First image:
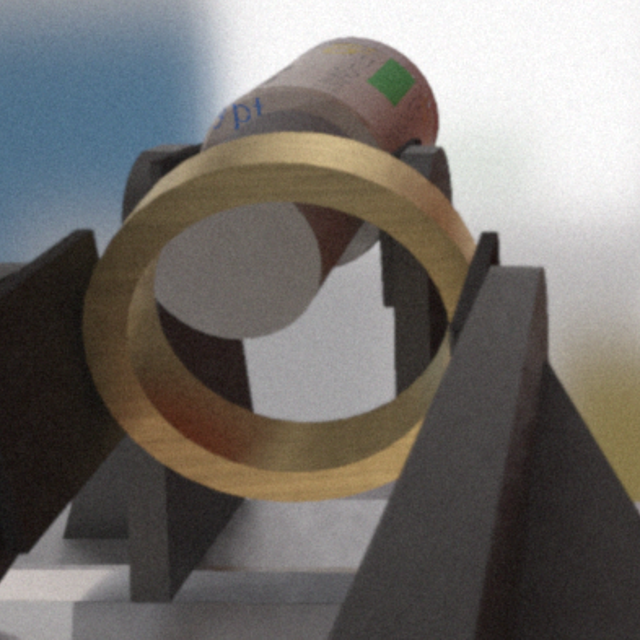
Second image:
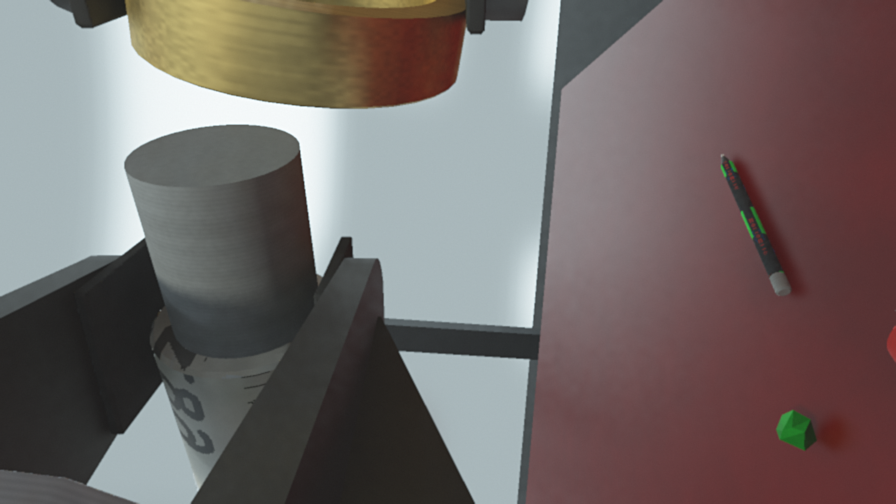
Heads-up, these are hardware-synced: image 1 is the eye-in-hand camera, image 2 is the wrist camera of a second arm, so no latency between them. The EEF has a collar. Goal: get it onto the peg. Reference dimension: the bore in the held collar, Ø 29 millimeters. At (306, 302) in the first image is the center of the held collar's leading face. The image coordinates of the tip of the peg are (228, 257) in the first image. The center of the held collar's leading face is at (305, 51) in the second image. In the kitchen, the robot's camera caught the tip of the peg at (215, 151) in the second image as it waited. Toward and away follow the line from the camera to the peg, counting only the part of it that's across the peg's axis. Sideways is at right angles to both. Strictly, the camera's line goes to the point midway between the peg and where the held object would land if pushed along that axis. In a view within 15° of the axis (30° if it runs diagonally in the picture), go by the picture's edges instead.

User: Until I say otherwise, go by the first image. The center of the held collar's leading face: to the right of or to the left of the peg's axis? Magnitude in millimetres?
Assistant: right, 9.3 mm
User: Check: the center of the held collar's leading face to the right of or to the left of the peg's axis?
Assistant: right
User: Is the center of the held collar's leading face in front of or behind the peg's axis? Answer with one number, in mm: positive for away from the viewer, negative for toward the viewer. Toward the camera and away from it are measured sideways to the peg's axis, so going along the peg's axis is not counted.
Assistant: -8.8
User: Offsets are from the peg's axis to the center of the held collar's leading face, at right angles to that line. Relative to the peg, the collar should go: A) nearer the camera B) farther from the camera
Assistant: B
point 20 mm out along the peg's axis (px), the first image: (148, 343)
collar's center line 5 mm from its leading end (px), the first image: (299, 326)
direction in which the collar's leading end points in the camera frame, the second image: [-0.17, 0.83, 0.54]
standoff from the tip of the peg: 12.5 mm
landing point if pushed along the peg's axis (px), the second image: (317, 151)
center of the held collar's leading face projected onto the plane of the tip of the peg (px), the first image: (339, 252)
